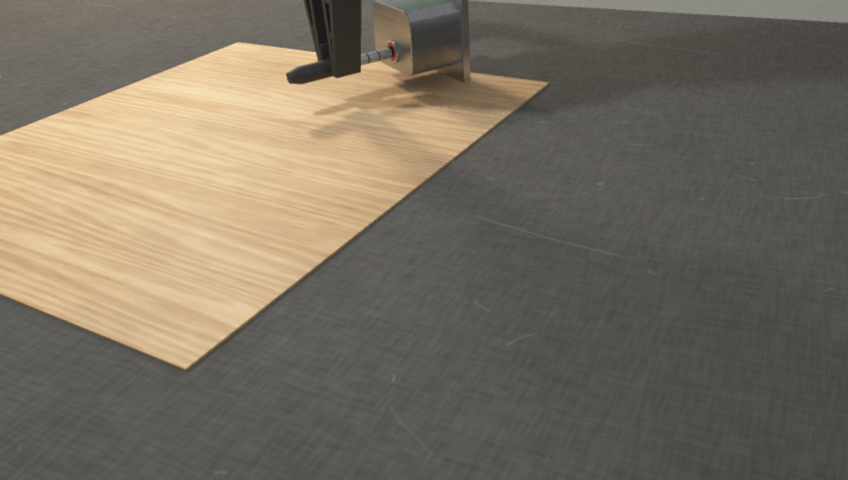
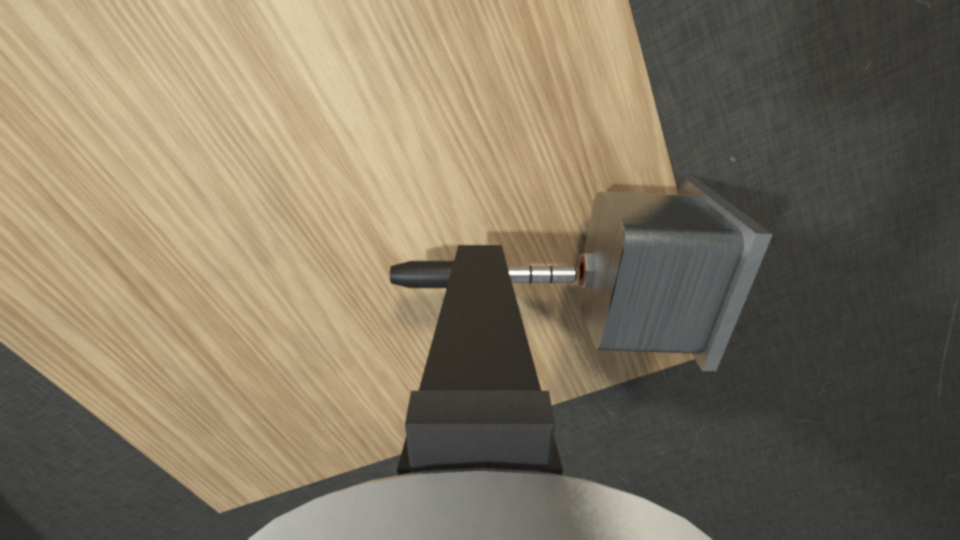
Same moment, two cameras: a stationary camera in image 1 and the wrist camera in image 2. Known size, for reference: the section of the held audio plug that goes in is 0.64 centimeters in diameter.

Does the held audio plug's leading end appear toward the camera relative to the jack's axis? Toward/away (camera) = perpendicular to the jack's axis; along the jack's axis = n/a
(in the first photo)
yes

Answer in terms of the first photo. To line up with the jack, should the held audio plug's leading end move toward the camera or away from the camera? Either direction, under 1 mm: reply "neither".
away

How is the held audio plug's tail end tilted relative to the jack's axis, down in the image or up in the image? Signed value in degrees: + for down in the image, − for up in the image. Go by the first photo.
+1

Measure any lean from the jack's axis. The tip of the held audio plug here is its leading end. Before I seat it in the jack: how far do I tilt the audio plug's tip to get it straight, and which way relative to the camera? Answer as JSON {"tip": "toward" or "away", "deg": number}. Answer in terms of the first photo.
{"tip": "toward", "deg": 3}

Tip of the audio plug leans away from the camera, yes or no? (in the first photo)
Yes

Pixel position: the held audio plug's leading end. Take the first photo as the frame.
(390, 52)

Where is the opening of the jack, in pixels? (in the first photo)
(391, 51)

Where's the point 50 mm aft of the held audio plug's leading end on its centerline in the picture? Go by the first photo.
(317, 70)

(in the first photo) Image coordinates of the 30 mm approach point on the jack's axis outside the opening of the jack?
(348, 61)

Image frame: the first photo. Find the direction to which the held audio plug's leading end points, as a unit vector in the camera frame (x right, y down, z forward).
[0.82, -0.33, 0.47]

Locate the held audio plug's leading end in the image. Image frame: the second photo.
(575, 274)

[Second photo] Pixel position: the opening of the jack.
(581, 270)

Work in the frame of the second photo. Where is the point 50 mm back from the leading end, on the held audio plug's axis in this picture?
(441, 274)

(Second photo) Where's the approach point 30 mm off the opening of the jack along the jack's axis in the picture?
(500, 267)

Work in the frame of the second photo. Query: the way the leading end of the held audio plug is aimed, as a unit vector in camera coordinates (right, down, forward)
[1.00, 0.00, 0.00]

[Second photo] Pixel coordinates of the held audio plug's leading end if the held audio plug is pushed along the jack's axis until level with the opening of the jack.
(580, 274)

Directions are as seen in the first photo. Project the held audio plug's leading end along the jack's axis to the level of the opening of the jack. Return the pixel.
(393, 52)

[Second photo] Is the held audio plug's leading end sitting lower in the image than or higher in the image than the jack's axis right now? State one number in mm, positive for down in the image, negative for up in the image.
+1.5

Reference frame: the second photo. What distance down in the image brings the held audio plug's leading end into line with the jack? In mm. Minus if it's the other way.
-1.5
